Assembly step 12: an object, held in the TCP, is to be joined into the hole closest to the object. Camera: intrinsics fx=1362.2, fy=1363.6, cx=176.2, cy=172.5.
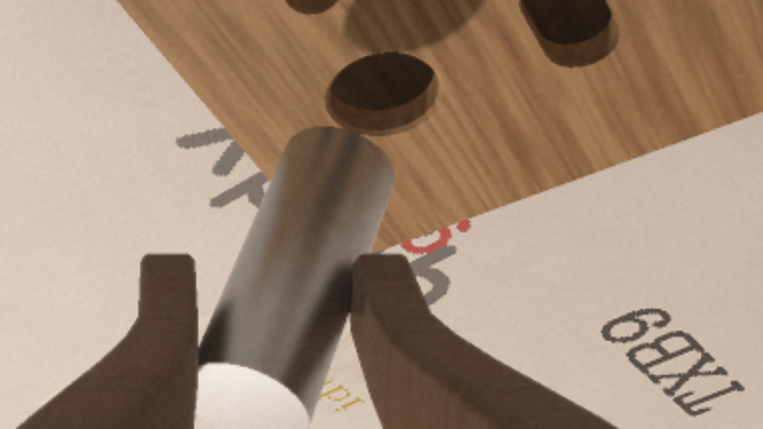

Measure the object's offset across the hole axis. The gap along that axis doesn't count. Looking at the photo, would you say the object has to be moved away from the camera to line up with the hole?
Yes
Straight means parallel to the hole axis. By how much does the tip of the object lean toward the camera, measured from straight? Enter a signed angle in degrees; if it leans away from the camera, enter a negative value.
-4°
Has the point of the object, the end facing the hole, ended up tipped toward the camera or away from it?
Away from it
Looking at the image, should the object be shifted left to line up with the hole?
No
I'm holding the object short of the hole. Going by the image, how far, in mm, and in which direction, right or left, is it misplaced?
7.6 mm, left
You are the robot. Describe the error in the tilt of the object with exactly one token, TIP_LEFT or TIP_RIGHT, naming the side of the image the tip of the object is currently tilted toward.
TIP_RIGHT
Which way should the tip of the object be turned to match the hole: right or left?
Left
